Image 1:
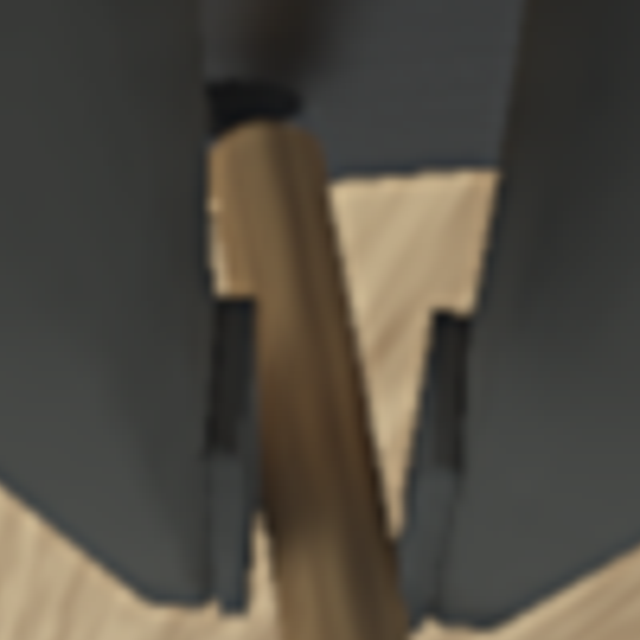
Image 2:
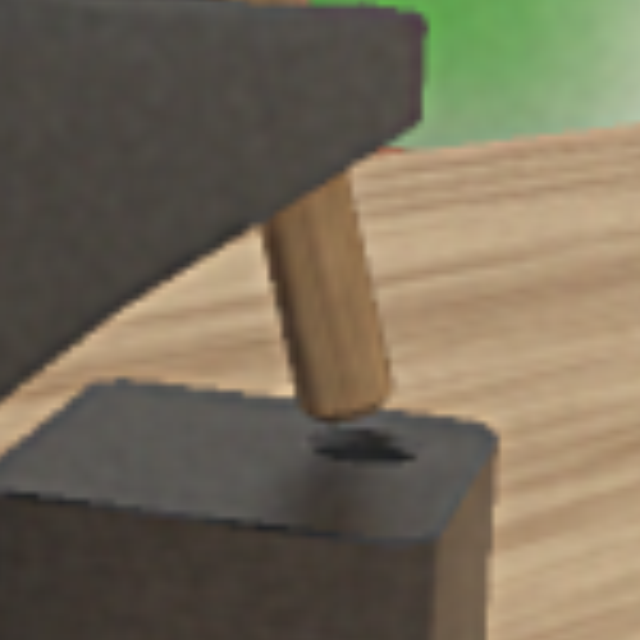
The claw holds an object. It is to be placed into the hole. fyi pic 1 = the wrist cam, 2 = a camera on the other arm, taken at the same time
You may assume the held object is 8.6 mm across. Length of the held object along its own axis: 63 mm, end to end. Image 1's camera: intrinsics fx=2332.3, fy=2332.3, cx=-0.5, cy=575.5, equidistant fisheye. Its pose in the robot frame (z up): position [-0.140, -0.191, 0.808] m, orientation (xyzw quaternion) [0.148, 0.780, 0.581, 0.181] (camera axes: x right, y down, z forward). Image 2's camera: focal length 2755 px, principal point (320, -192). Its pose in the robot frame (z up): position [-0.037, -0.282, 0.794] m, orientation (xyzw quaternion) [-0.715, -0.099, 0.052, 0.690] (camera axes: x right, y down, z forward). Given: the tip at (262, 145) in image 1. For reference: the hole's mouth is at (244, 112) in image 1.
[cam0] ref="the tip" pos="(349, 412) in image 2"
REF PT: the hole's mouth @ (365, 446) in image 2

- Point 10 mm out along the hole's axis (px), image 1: (234, 234)
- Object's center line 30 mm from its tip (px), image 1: (323, 503)
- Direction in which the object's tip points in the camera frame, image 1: [-0.08, -0.89, 0.45]
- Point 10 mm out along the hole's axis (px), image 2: (372, 332)
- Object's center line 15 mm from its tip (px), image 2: (313, 246)
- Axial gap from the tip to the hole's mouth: 3 mm
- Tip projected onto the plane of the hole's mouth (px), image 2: (347, 443)
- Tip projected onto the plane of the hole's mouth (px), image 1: (265, 111)

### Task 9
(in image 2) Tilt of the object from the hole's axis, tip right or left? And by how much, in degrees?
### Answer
Right, 15.5 deg

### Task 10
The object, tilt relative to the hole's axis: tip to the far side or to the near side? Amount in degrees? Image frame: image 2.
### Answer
Far side, 2.8 deg

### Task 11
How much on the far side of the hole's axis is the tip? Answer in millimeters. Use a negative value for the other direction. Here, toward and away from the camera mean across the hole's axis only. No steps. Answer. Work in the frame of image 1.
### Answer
0

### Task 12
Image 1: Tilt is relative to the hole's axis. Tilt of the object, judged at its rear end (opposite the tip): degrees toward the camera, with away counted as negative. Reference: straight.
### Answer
10.9°

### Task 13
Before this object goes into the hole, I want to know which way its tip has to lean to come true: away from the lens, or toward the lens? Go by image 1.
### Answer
Toward the lens
